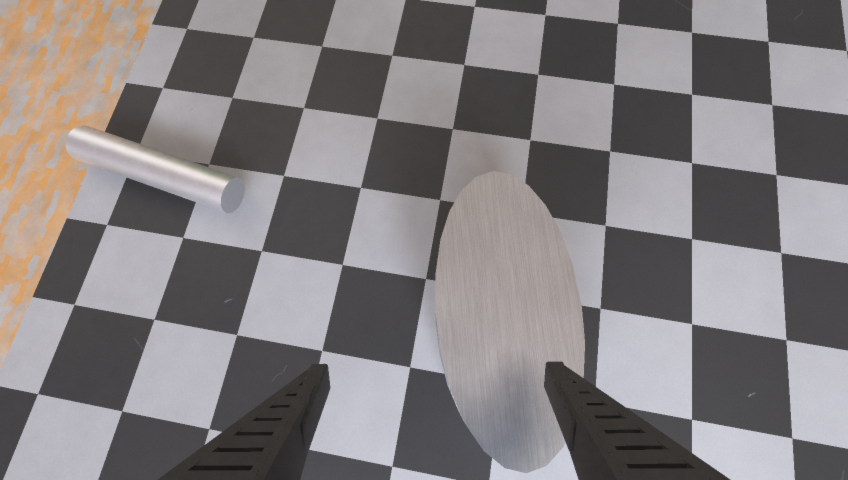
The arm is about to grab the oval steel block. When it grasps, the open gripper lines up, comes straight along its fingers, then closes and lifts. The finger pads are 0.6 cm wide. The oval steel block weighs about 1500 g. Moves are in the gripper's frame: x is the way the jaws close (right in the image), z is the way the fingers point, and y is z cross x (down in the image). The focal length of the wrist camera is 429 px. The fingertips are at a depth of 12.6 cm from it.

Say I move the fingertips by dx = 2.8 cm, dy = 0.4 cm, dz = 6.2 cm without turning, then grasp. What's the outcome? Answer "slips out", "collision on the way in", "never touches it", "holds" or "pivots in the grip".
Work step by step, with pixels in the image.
Open fingertips: [425, 295] and [572, 293]
Their height above the table: 1.7 cm
Way in: clear.
The fingers overlap it by 3.2 cm from their tips.
Width at the pads: 5.3 cm
Once gripped, the pads press on it head-on.
Weight: about 1500 g
Center of mass: [500, 313]
The pads can hold that.
Answer: holds

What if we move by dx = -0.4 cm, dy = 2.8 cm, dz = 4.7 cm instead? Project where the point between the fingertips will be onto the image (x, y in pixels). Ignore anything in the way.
[426, 362]

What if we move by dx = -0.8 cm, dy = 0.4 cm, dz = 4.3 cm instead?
[415, 316]

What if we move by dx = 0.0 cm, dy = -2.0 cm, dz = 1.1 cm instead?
[435, 298]

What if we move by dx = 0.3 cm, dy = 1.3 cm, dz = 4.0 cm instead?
[442, 339]

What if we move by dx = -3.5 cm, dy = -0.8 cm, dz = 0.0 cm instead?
[314, 352]

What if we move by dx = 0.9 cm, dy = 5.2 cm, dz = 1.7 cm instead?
[461, 467]

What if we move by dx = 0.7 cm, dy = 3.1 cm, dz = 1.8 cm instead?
[456, 417]
